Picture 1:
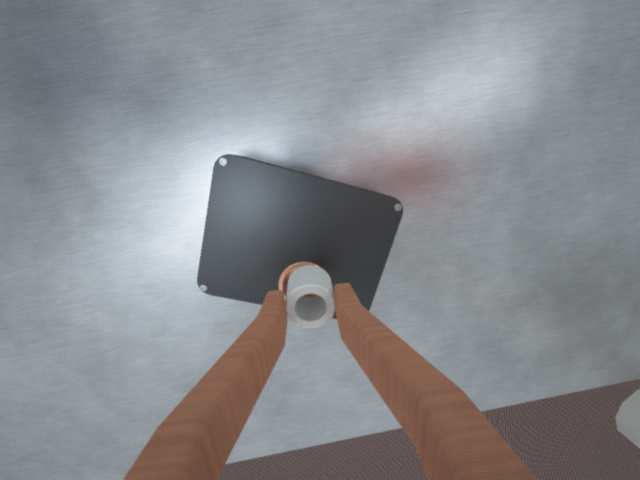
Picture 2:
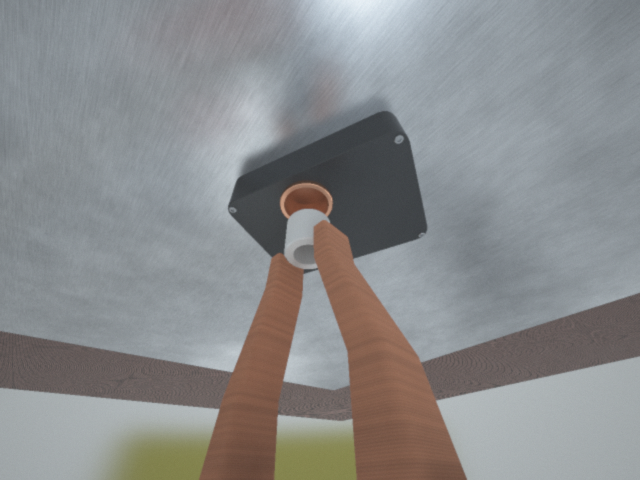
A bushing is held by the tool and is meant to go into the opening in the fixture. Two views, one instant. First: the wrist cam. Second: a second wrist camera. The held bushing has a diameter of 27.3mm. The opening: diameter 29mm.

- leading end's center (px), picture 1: x=309, y=285
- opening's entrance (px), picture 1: x=303, y=286
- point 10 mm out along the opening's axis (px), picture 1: x=304, y=293
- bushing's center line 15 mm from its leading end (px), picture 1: x=310, y=297
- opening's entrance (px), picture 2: x=306, y=205
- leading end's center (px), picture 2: x=308, y=225
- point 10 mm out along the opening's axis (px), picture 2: x=306, y=216
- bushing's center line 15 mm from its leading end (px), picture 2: x=308, y=242
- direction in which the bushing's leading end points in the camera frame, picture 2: [-0.02, -0.71, 0.71]
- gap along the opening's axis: 11 mm
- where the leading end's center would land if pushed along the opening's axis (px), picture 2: x=308, y=213
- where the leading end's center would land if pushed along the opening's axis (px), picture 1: x=309, y=277

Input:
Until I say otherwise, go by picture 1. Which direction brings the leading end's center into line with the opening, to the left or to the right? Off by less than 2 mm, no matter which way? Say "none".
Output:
left

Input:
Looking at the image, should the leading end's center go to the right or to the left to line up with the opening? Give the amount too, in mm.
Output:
4 mm left

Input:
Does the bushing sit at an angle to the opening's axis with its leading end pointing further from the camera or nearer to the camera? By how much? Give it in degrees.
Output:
2.2 deg nearer

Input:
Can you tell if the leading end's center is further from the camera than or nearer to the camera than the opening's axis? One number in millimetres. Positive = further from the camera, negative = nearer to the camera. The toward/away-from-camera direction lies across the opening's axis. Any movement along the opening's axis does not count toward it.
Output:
-6

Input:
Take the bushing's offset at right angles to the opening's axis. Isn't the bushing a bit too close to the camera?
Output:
Yes

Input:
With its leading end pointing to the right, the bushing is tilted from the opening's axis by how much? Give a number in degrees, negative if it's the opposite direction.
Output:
0.7

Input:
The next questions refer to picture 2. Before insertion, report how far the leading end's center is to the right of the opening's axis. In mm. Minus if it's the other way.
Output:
1

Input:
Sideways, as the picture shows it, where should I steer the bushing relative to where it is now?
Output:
Further left
